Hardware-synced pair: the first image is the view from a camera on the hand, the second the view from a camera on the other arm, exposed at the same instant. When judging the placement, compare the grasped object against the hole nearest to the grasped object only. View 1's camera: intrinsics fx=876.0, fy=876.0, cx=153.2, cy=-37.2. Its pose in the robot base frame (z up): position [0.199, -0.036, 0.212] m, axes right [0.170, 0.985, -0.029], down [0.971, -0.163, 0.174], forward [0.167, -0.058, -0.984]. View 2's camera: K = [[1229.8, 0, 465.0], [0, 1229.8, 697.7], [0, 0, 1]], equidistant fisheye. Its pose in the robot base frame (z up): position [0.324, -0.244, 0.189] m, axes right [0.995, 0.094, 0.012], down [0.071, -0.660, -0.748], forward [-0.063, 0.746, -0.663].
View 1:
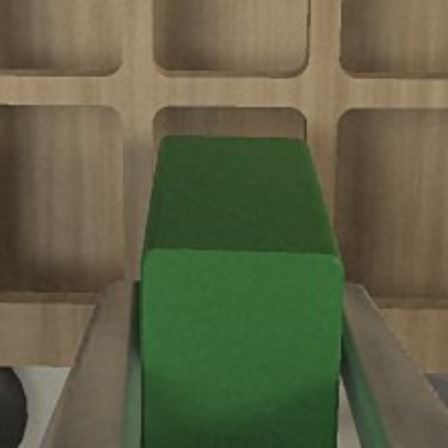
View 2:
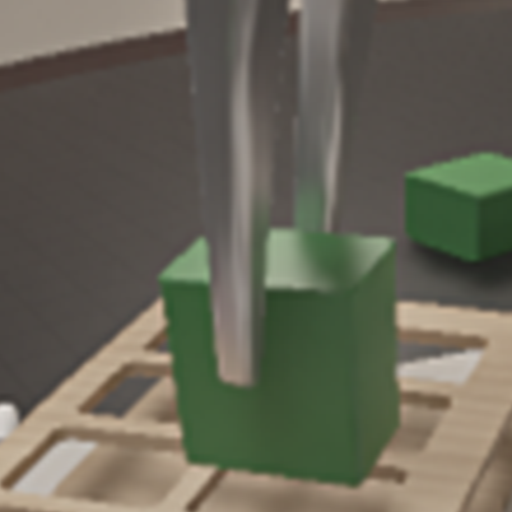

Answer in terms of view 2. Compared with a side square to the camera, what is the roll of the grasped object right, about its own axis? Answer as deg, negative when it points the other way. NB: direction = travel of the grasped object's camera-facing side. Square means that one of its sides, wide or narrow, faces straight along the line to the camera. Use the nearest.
-24
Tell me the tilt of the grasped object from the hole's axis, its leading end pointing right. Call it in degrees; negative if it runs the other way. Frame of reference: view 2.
+1
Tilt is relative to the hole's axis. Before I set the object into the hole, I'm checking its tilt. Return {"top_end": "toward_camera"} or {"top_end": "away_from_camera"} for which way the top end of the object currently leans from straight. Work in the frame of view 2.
{"top_end": "toward_camera"}
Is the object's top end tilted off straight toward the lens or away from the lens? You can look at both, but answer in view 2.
Toward the lens, 2 degrees.
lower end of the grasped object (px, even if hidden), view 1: (231, 236)
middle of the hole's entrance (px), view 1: (228, 208)
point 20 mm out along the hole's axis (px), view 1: (234, 263)
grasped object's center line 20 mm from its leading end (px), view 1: (235, 301)
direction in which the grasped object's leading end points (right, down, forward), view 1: [0.06, -0.18, 0.98]
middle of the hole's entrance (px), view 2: (297, 490)
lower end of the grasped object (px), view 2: (293, 443)
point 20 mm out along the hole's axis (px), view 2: (290, 402)
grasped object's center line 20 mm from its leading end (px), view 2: (285, 352)
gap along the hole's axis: 11.0 mm
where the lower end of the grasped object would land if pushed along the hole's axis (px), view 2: (297, 490)
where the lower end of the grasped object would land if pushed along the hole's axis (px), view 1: (228, 208)
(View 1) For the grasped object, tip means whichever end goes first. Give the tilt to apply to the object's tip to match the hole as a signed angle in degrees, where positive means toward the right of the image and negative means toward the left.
-2°
